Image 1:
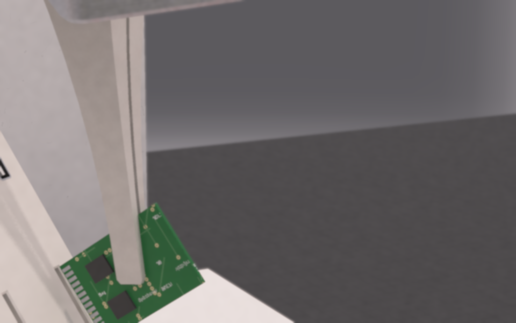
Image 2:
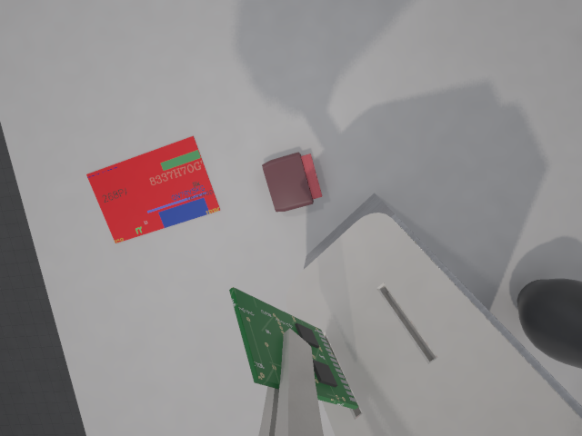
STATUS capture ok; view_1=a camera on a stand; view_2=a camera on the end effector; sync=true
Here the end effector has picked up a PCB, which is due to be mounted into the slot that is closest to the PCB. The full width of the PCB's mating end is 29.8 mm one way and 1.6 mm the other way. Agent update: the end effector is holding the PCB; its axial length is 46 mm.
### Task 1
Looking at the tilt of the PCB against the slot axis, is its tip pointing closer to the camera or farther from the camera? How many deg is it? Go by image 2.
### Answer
farther, 2°
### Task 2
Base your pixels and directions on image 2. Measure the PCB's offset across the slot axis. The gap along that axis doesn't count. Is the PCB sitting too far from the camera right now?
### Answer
No
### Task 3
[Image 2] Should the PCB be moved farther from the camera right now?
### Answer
Yes
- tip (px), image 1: [83, 303]
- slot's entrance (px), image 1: [79, 306]
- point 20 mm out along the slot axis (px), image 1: [121, 281]
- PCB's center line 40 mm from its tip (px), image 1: [167, 250]
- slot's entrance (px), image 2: [338, 371]
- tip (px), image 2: [336, 365]
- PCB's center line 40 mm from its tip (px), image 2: [256, 334]
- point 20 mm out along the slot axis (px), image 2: [302, 357]
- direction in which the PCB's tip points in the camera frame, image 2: [0.63, 0.48, 0.62]
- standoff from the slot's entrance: 4 mm
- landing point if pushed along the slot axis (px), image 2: [342, 368]
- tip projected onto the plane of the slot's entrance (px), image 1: [75, 308]
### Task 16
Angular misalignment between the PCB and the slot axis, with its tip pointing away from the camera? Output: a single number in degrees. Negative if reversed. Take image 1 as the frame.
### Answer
+1
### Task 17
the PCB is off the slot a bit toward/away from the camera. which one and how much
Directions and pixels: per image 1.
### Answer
toward, 2 mm
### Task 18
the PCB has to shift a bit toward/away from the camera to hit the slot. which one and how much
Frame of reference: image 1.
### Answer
away, 2 mm
